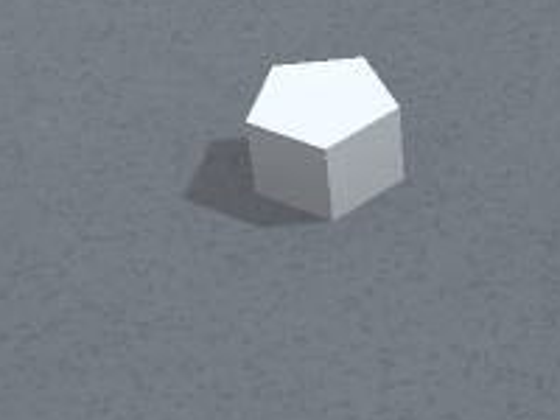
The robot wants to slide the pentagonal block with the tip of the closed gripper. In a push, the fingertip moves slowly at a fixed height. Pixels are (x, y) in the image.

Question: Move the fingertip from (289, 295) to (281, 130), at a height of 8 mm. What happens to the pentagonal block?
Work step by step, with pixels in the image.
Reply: In the image, it goes mostly up.
The center of mass is at (325, 135). Projected to the push's height, it's at (326, 146).
The push's line passes left of the center of mass.
Pushing up, left of the center of mass, turns it clockwise.
Answer: It slides, and turns clockwise by about 30° (seen from above).
